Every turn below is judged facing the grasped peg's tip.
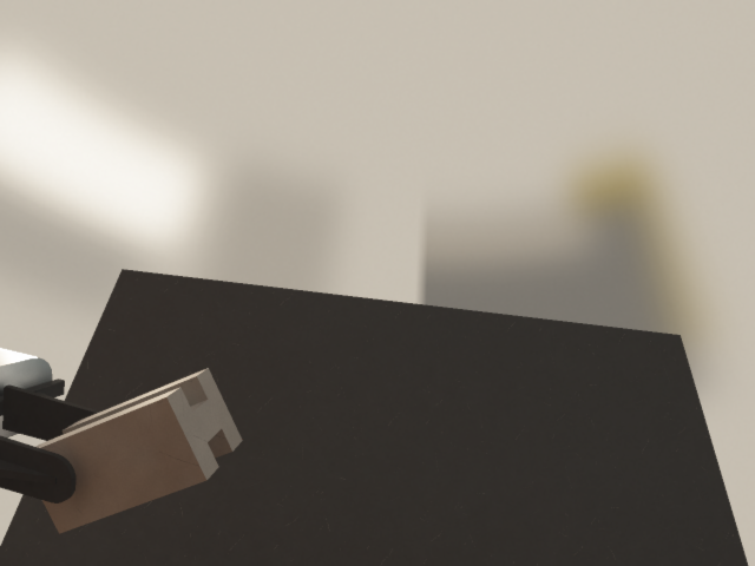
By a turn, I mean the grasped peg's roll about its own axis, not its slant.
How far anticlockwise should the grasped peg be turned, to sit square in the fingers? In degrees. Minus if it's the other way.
-7
